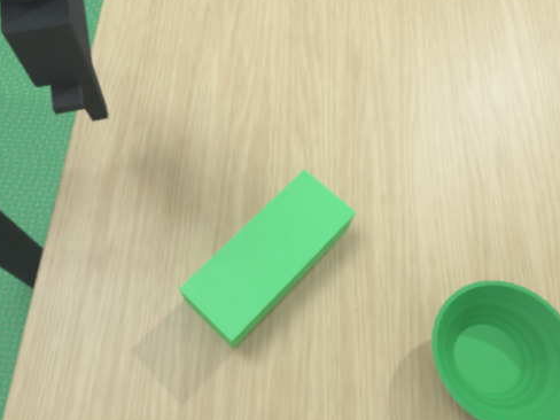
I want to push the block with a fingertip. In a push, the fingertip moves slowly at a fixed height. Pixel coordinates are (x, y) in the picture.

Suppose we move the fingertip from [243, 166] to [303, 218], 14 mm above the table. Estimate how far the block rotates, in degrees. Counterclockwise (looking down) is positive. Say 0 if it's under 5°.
-20
